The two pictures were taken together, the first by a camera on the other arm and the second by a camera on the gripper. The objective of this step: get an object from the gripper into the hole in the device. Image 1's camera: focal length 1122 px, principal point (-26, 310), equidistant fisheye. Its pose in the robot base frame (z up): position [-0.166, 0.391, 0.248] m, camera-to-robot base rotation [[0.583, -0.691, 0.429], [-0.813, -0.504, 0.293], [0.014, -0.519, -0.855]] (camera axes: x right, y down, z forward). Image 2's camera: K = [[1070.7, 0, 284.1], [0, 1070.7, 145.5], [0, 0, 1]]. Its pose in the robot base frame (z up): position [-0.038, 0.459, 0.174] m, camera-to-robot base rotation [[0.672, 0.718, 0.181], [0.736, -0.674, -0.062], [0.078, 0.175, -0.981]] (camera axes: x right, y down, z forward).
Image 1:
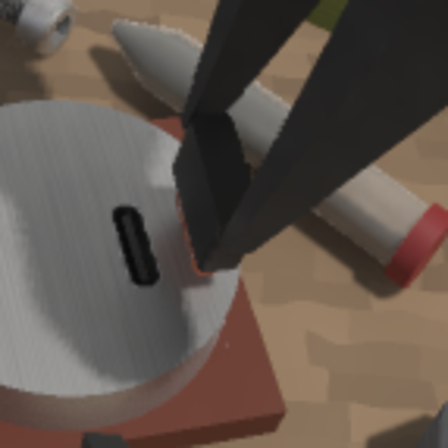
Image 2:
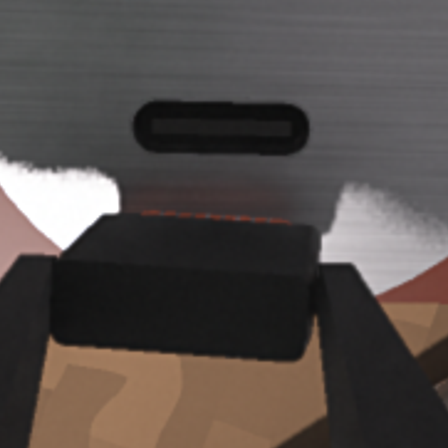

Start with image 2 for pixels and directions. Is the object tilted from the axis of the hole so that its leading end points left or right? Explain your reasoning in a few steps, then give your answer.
Leading end at (215, 239)
30 mm back along its center line: (177, 310)
If it were straight, that would be at (219, 311)
The difference has a component of 42.1 px left
At about 9.34 px/mm, that's 42.1 / 9.34 = 4.5 mm
Its tail end leans asin(4.5 / 30) = 9° that way, so its leading end points right
Final answer: Right
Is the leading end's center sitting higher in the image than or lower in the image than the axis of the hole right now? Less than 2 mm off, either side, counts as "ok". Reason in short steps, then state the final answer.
Leading end at (215, 239), hole at (221, 128)
Gap along the axis ≈ 3.0 mm
Pushed straight in, it lands at (215, 233)
Its miss has a component of 105.0 px down in the image
Scale that way ≈ 7.16 px/mm
Offset = 105.0 / 7.16 = 14.7 mm
Final answer: Lower
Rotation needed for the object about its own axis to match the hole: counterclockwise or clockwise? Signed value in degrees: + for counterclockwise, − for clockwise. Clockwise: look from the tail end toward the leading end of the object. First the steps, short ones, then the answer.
Across its leading end, its midline runs from (130, 233) to (302, 245)
Matched to the hole, that would run from (130, 234) to (302, 243)
So it's rolled about 1° clockwise
Final answer: 1
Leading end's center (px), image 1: (196, 231)
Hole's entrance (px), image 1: (135, 245)
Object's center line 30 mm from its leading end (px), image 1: (226, 169)
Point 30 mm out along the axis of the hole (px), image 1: (153, 166)
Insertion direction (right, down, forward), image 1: [-0.01, 0.52, 0.85]
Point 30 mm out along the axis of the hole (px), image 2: (227, 172)
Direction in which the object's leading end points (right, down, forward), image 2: [0.07, -0.17, 0.98]
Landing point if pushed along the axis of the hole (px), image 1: (194, 239)
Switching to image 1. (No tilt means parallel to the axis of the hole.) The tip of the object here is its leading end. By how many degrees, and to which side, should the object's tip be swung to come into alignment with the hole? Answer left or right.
4 degrees, right
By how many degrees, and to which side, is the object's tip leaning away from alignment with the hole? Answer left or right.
4 degrees, left
